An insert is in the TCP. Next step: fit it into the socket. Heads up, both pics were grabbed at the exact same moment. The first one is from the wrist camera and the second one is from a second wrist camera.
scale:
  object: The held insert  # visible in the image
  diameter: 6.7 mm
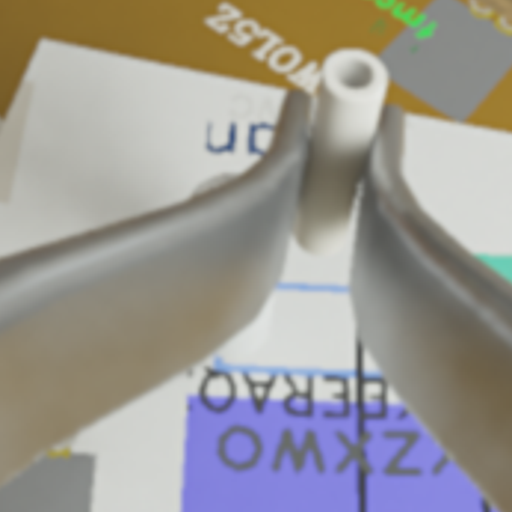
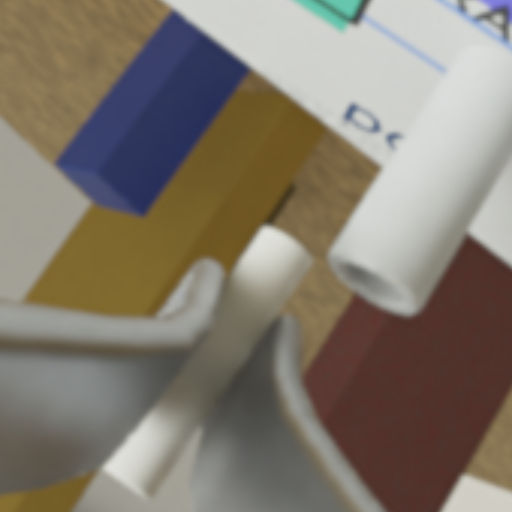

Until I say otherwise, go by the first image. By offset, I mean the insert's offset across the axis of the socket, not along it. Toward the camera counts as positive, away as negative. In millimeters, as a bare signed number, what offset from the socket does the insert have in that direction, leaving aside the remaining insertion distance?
4
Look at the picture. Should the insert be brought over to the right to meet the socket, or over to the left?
left
